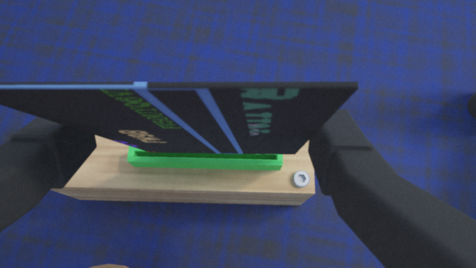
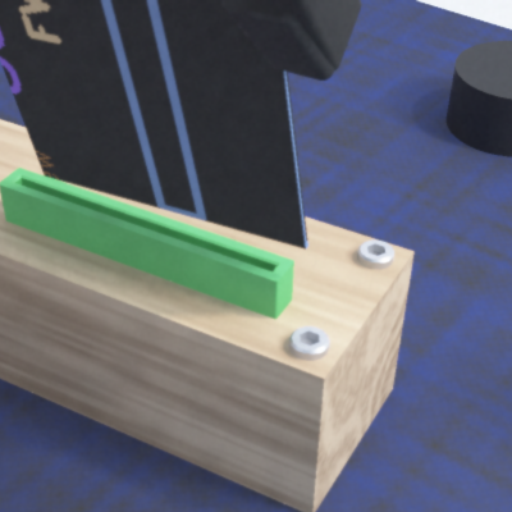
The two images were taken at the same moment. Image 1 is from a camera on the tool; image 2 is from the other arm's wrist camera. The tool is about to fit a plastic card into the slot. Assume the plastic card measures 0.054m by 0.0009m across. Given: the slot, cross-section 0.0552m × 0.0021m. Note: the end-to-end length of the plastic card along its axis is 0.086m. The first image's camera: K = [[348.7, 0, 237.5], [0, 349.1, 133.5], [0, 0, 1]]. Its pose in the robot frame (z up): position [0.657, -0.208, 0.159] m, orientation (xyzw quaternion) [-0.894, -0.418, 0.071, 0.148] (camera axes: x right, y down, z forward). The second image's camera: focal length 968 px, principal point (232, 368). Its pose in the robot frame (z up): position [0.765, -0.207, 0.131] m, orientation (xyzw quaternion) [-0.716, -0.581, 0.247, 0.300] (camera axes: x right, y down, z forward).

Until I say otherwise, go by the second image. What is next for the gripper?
Swing the plastic card's top 9° right and 6° farther from the camera, pivoting on its tip. Move the plastic card 5 mm left and 4 mm farther from the camera. Then guide it straight in.
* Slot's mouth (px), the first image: (205, 155)
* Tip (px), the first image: (221, 152)
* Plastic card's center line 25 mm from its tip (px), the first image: (212, 144)
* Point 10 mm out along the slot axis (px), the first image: (202, 147)
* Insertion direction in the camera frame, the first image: [0.00, 0.32, 0.95]
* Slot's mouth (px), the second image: (138, 220)
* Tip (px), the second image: (168, 209)
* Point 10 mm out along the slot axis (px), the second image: (134, 172)
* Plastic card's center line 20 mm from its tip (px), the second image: (143, 115)
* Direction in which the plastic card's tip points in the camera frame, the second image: [0.15, 0.62, 0.77]
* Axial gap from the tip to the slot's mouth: 5 mm
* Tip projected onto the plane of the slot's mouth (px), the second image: (169, 231)
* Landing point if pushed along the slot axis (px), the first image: (222, 155)
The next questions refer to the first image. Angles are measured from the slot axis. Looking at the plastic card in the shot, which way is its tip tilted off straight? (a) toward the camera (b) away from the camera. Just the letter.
b
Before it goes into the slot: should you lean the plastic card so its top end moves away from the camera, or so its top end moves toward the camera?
away
